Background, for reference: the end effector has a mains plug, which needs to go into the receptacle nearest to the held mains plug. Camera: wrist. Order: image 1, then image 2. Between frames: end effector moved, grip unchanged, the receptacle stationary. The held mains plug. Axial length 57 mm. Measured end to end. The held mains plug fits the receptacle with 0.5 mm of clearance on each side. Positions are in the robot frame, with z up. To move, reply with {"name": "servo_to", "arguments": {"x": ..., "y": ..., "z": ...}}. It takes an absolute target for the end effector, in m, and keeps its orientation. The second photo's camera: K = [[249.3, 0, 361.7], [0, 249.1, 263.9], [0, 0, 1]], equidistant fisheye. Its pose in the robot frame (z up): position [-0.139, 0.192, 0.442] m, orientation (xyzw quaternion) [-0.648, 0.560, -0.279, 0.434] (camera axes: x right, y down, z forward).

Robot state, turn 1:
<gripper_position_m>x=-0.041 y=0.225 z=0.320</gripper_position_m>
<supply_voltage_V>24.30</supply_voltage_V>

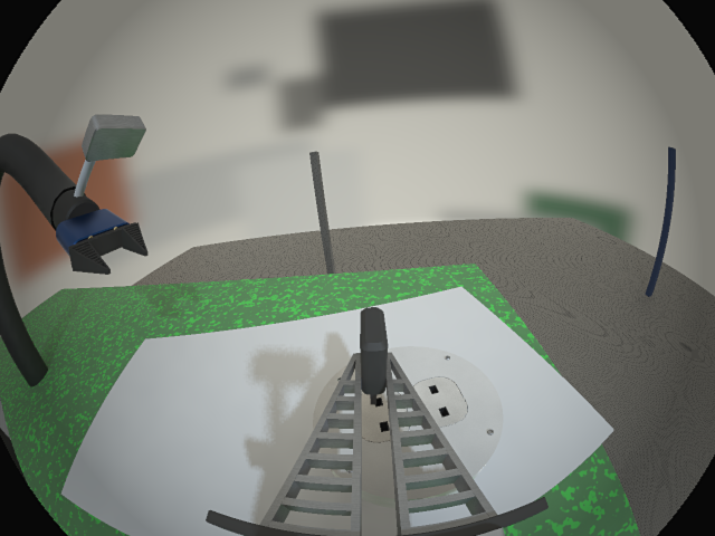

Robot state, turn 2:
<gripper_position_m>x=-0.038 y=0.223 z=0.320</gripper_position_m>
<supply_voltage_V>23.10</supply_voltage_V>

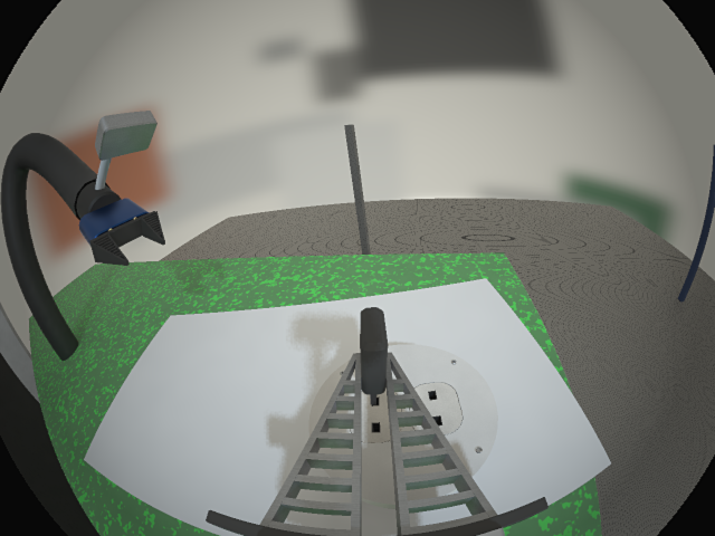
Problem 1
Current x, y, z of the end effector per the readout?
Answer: x=-0.038 y=0.223 z=0.320

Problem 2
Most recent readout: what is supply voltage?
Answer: 23.10 V

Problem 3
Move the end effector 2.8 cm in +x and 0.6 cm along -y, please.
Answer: {"name": "servo_to", "arguments": {"x": -0.010, "y": 0.217, "z": 0.320}}

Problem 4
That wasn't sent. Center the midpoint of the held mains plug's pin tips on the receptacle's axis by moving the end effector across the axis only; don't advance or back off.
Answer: {"name": "servo_to", "arguments": {"x": -0.049, "y": 0.221, "z": 0.320}}
